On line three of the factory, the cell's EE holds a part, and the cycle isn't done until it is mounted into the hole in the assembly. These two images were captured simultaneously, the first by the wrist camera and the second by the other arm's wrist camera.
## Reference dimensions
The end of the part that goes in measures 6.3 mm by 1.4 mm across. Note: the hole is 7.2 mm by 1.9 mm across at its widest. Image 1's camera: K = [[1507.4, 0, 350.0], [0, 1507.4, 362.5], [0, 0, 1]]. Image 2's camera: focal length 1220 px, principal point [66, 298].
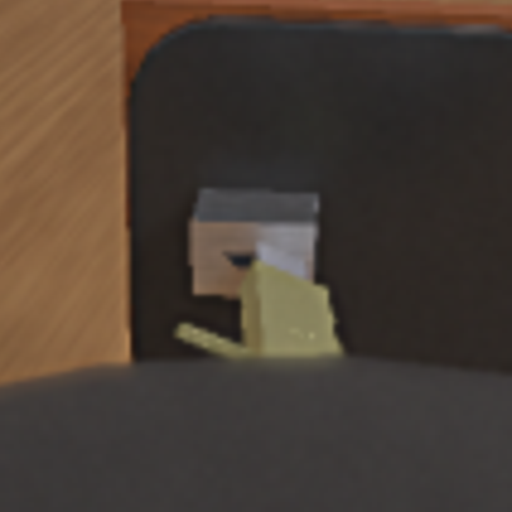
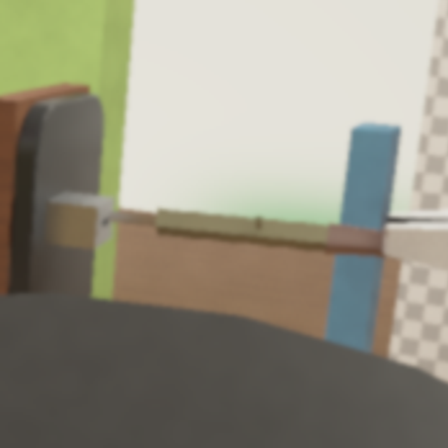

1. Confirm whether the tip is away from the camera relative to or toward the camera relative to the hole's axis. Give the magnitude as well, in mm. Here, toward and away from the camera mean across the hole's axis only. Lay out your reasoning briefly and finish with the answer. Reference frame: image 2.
Image 2: tip at [110, 217], hole at [104, 222]
Image 1: tip at [278, 255], hole at [253, 260]
Let g be the gap along the axis, d the offset away from image 2's camera, and s the offset downward in image 2
s ≈ -1.5 mm
In image 2 it looks 1.1 mm out along the axis: 0.97 g + 0.23 d = 1.1
In image 1 it looks 3.0 mm across the axis (right is positive): 1.0 d - 0.04 s = 3.0
Solving: g = 0.4 mm, d = 2.9 mm
Answer: away, 2.9 mm

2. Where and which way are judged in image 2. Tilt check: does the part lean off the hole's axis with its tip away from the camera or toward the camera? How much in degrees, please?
toward, 5°

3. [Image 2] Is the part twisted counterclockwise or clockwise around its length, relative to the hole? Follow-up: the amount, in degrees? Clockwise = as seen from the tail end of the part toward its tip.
clockwise, 24°

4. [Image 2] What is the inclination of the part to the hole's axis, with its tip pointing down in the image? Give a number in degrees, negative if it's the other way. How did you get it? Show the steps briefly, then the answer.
Tip at [110, 217]
50 mm back along its center line: [328, 238]
If it were straight, that would be at [328, 243]
The difference has a component of 4.4 px up in the image
At about 4.48 px/mm, that's 4.4 / 4.48 = 1.0 mm
Its tail end leans asin(1.0 / 50) = 1° that way, so its tip points down in the image
Answer: +1
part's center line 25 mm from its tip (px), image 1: [290, 339]
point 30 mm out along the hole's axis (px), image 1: [234, 363]
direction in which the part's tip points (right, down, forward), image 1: [-0.09, -0.42, 0.90]
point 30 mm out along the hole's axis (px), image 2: [234, 238]
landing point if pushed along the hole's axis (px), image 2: [108, 216]
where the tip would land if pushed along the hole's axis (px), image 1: [279, 254]

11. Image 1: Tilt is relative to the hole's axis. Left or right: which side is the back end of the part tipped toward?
Right

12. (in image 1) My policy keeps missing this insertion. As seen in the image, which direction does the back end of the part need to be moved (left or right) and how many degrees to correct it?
Left, 6 degrees

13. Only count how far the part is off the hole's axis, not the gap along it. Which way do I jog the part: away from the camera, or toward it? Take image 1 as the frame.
away

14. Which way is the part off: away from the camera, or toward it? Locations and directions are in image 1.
toward
